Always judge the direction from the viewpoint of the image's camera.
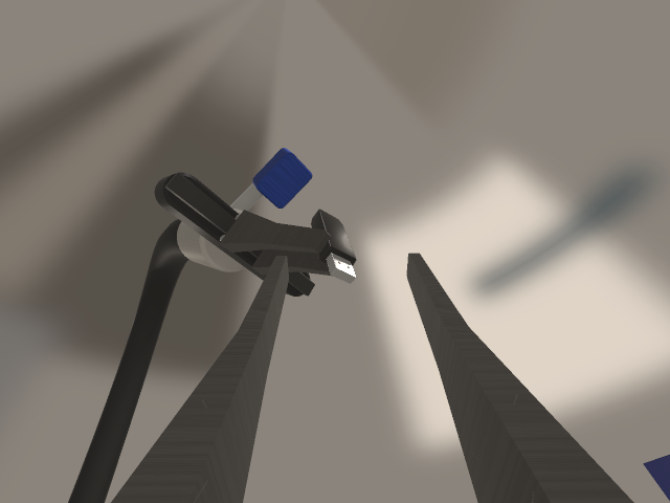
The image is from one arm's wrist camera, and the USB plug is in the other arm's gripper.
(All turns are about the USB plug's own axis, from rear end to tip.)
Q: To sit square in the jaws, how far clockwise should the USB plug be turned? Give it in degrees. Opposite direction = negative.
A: +16
